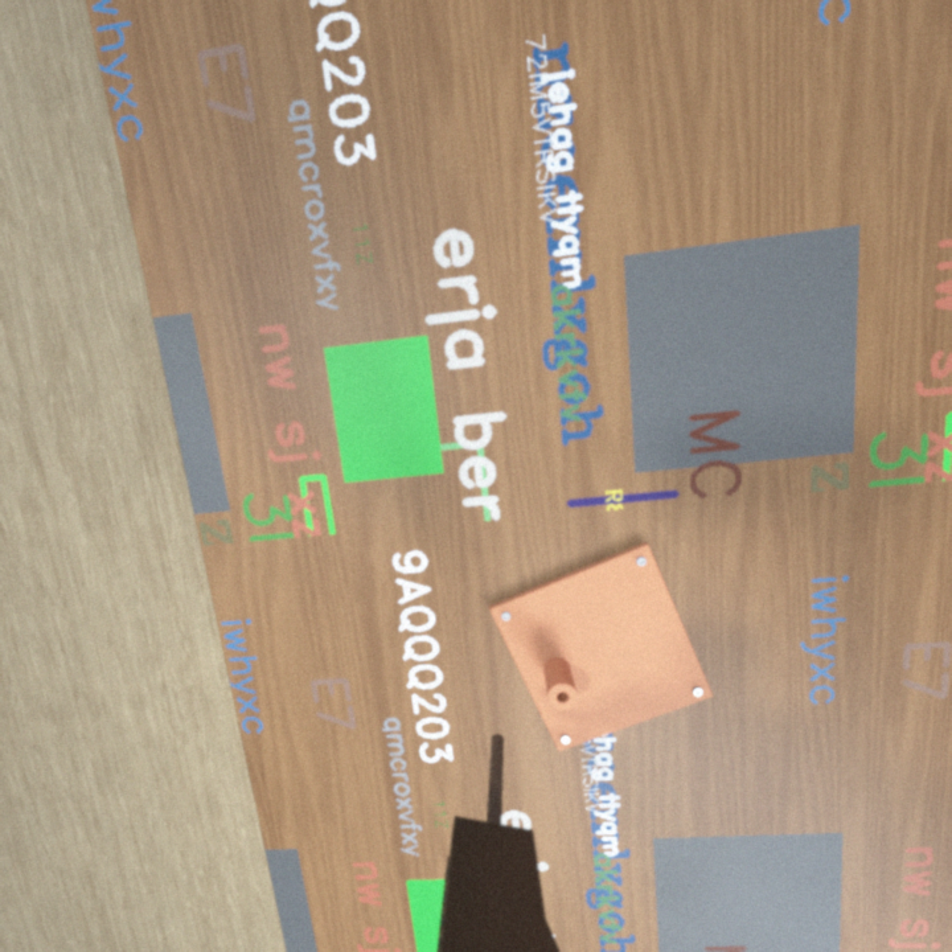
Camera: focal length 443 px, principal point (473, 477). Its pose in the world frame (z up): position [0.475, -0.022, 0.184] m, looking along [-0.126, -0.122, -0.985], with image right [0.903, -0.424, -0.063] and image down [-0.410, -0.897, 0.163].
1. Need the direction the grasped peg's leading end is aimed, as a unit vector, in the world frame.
[0.08, 0.10, -0.99]

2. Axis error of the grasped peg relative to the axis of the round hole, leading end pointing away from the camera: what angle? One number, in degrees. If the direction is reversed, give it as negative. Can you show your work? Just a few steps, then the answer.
If it were straight, the grasped peg would be seen about 40° from end-on
It's seen about 47° from end-on
Its tail end leans 47 - 40 = 7° farther from the camera, so its leading end points closer to the camera
Final answer: -7

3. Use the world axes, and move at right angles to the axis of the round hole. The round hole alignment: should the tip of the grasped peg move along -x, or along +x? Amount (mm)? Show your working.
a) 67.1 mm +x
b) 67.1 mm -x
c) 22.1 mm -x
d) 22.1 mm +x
Move right ≈ 25.1 mm, along [0.95, -0.32, 0.00]
Move farther from the camera ≈ 5.6 mm, along [-0.32, -0.95, 0.00]
x: 25.1 × 0.95 + 5.6 × -0.32 = 22.1 mm
Final answer: d

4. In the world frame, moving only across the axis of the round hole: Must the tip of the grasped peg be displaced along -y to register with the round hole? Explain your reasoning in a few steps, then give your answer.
Move right ≈ 25.1 mm, along [0.95, -0.32, 0.00]
Move farther from the camera ≈ 5.6 mm, along [-0.32, -0.95, 0.00]
y: 25.1 × -0.32 + 5.6 × -0.95 = -13.4 mm
Final answer: yes

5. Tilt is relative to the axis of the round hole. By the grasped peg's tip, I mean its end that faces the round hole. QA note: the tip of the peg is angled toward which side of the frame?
Right

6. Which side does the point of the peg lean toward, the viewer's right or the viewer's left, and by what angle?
The viewer's right, 2°

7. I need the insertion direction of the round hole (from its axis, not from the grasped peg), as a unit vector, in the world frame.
[0.00, 0.00, -1.00]

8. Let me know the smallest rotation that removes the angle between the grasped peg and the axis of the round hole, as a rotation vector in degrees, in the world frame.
[-6, 5, 0]

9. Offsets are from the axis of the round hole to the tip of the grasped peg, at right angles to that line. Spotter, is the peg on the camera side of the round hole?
Yes

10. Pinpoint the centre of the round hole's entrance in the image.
(562, 697)

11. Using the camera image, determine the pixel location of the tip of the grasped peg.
(497, 738)

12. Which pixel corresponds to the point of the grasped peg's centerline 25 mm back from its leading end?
(494, 813)

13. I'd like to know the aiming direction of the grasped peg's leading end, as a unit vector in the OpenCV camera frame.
[0.09, -0.29, 0.95]

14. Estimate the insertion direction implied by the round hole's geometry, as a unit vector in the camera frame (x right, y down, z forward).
[0.06, -0.16, 0.98]

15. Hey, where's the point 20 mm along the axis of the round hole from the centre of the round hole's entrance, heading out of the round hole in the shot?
(570, 734)

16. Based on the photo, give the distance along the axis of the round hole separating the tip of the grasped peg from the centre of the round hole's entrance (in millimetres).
27.1 mm

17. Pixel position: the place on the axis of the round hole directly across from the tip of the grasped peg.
(573, 749)

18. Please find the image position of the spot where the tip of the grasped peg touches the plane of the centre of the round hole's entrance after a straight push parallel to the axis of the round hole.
(498, 688)
